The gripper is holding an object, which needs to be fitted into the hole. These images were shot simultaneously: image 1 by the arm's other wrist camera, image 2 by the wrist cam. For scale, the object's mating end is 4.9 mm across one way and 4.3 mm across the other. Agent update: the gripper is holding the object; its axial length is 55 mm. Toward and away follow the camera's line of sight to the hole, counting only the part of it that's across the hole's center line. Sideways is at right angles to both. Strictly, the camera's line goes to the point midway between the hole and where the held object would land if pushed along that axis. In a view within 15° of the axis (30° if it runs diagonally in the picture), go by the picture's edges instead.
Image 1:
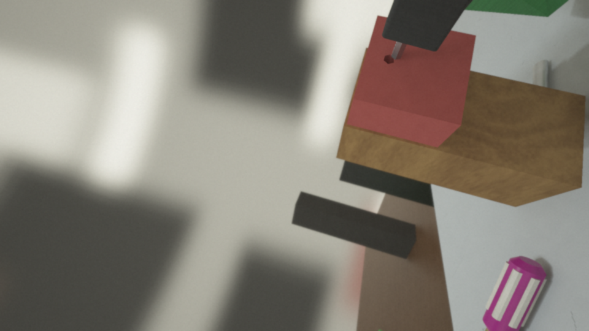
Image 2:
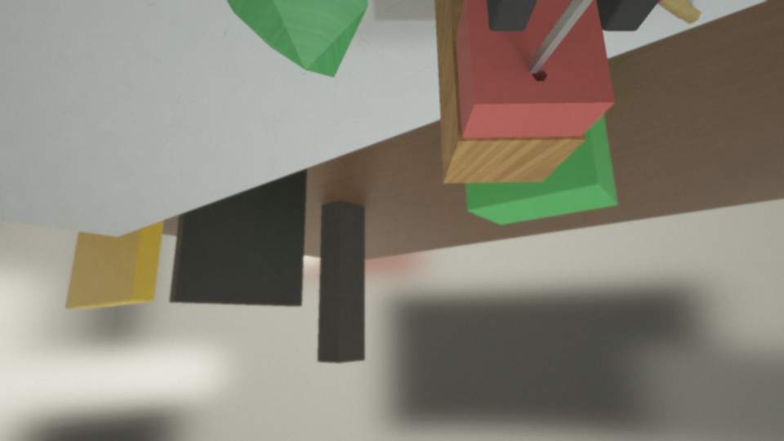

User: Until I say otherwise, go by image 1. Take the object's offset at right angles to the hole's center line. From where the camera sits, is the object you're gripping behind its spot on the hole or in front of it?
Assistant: Behind
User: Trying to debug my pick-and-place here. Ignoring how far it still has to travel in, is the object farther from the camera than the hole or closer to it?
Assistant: Farther
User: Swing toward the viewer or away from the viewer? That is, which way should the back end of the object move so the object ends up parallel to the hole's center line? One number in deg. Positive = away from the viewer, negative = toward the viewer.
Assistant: +6.6
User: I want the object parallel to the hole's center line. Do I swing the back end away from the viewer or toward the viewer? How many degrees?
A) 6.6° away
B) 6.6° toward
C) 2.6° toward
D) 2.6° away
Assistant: A
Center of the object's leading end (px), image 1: (396, 55)
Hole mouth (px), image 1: (389, 59)
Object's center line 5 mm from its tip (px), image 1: (399, 49)
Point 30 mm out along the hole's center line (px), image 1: (408, 7)
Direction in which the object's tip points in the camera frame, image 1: [0.09, 0.21, 0.97]
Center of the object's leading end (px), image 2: (532, 67)
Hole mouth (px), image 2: (539, 75)
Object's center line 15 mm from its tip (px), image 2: (553, 39)
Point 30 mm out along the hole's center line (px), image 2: (577, 11)
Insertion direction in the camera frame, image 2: [0.00, 0.25, 0.97]
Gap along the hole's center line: 0.4 mm
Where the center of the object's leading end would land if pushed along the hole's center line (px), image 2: (531, 68)
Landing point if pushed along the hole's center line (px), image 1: (396, 56)
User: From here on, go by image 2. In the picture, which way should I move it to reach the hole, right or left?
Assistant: right
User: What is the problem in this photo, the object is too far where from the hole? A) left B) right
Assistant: A
